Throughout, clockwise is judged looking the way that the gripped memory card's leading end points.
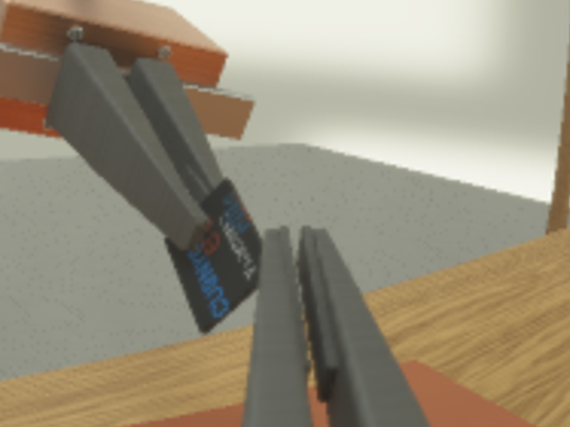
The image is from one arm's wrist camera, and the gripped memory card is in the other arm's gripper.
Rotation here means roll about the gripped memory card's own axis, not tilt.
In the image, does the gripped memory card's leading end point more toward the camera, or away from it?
Toward
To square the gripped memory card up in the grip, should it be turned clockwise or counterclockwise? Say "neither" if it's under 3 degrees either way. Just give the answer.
Clockwise
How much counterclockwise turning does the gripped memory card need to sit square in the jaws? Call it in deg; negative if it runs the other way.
-20
